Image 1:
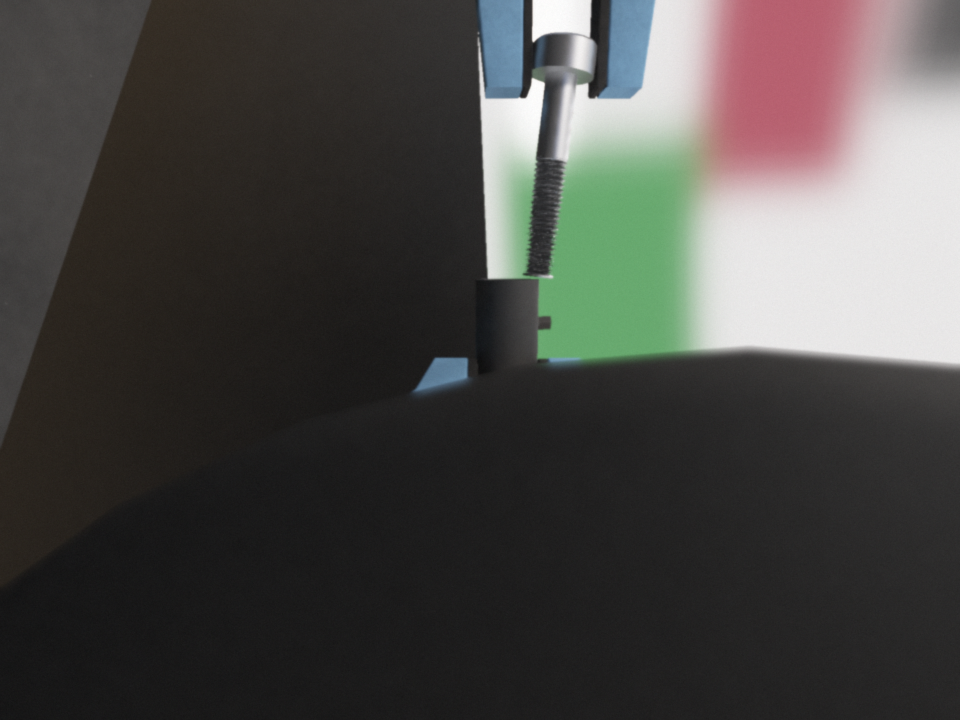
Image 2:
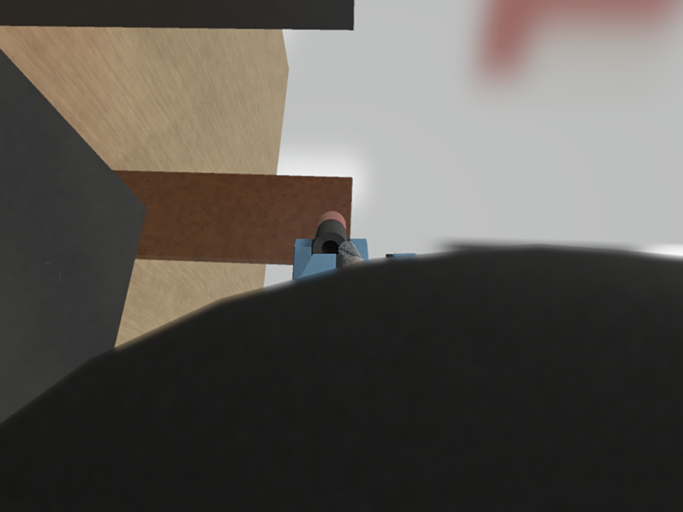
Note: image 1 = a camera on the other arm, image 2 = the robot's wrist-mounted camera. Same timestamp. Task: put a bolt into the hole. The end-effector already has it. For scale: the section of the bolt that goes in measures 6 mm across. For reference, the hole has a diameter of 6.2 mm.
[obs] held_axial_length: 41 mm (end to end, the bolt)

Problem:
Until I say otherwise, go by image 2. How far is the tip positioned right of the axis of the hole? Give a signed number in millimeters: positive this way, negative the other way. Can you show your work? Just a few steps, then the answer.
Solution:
Tip at (346, 249), hole at (330, 249)
Gap along the axis ≈ 0.4 mm
Pushed straight in, it lands at (346, 249)
Its miss has a component of 16.6 px right
Scale that way ≈ 2.93 px/mm
Offset = 16.6 / 2.93 = 5.7 mm
=> 5.7
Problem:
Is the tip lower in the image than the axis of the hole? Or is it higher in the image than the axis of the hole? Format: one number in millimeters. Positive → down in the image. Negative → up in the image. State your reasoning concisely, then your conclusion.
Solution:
Tip at (346, 249), hole at (330, 249)
Gap along the axis ≈ 0.4 mm
Pushed straight in, it lands at (346, 249)
Its miss has a component of 0.0 px up in the image
Scale that way ≈ 2.84 px/mm
Offset = 0.0 / 2.84 = 0.0 mm
=> 0.0
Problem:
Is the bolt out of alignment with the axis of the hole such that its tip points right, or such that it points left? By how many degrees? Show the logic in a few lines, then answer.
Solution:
Tip at (346, 249)
10 mm back along its center line: (350, 256)
If it were straight, that would be at (347, 256)
The difference has a component of 3.2 px right
At about 3.14 px/mm, that's 3.2 / 3.14 = 1.0 mm
Its tail end leans asin(1.0 / 10) = 6° that way, so its tip points left
=> left, 6°
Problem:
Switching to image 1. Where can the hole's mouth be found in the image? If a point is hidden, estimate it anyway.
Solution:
(507, 279)
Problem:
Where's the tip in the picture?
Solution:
(537, 276)
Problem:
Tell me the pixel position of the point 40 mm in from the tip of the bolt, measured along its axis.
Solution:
(564, 49)
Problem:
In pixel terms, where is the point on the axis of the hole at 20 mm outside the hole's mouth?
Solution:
(508, 168)
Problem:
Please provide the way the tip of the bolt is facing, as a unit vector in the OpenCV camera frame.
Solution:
[-0.10, 0.98, 0.17]
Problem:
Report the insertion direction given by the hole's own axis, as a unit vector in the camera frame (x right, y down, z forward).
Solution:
[0.00, 0.99, 0.16]
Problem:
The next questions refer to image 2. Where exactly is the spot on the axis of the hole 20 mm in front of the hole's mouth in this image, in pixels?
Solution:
(329, 264)
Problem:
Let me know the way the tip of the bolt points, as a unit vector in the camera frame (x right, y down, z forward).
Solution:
[-0.10, -0.26, 0.96]
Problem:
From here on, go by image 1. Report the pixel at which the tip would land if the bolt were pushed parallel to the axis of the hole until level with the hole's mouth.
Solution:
(537, 279)
